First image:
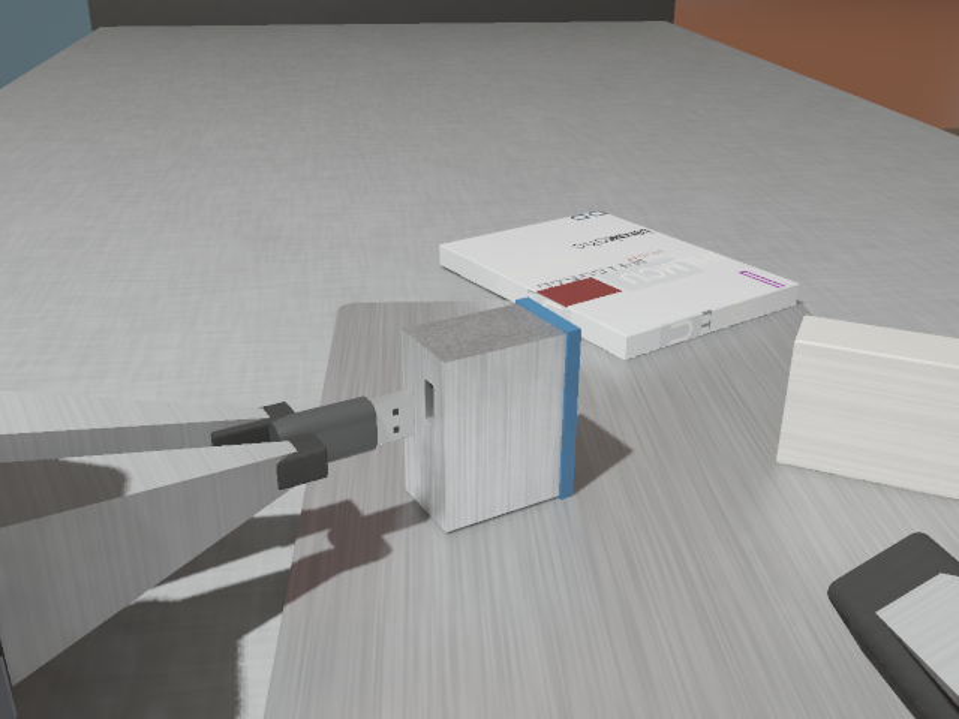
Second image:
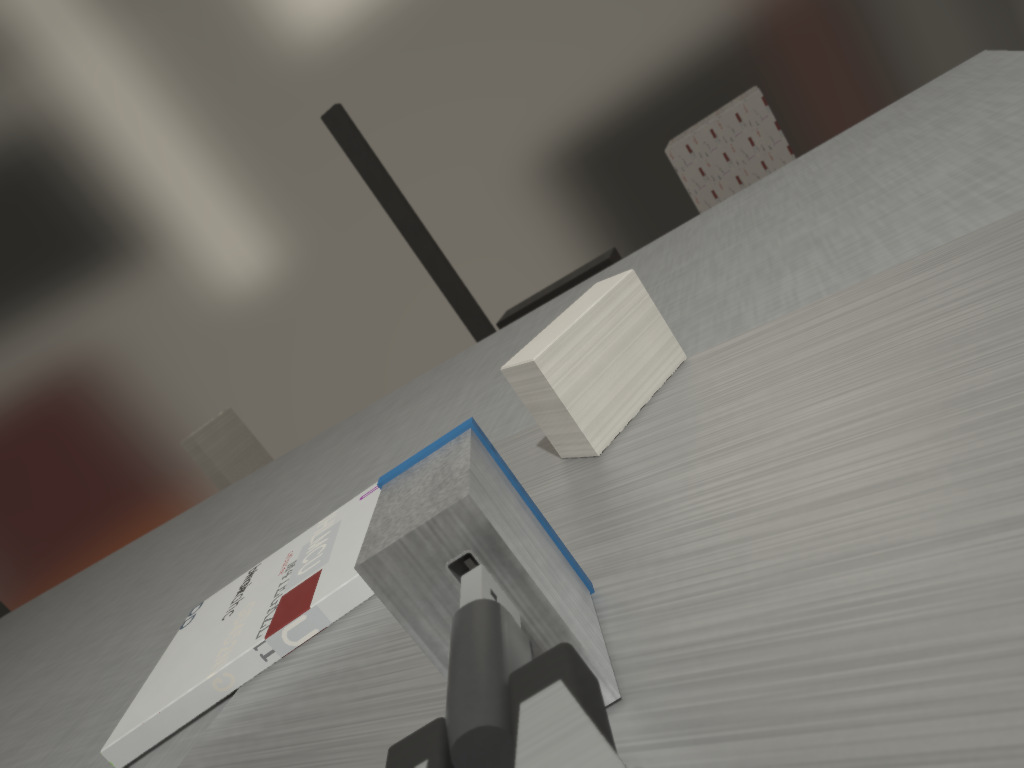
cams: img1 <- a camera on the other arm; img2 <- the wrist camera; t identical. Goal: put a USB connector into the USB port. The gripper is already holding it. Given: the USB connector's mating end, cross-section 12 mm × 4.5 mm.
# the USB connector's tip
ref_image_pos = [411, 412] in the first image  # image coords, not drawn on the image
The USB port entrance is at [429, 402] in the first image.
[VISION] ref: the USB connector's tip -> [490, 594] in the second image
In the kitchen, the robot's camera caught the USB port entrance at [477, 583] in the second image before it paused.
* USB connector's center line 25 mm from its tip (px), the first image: [323, 435]
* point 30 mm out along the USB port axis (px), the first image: [326, 429]
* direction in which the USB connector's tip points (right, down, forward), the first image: [0.87, -0.21, 0.46]
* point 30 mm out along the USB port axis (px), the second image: [477, 696]
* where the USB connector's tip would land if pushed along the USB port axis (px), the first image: [434, 406]
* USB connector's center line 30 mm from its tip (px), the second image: [494, 720]
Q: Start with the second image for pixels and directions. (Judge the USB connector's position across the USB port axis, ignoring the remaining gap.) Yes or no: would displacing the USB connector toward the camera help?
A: No
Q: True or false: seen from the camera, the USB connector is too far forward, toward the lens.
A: True
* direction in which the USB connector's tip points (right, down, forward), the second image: [-0.05, -0.24, 0.97]
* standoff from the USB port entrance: 7.0 mm
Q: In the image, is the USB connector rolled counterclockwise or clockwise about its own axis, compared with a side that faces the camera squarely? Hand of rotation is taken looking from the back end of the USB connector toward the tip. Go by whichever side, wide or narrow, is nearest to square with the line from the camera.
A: counterclockwise
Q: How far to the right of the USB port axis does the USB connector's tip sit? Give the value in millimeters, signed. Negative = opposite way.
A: 2.3
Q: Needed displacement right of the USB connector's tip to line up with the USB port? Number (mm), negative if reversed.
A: -2.3
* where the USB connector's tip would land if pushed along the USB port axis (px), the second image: [489, 573]
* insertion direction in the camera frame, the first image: [0.87, -0.21, 0.46]
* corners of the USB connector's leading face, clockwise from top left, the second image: [460, 576], [481, 562], [520, 612], [499, 625]
